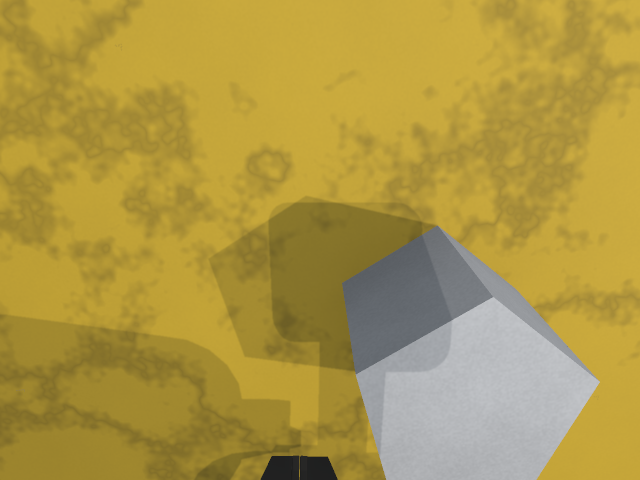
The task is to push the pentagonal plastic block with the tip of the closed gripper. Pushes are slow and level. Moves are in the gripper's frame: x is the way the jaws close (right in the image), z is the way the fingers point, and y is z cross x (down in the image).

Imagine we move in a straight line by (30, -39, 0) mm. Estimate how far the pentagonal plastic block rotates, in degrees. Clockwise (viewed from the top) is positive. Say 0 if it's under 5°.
0

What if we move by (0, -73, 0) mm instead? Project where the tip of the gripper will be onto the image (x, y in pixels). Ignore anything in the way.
(305, 229)

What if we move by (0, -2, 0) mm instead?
(299, 456)
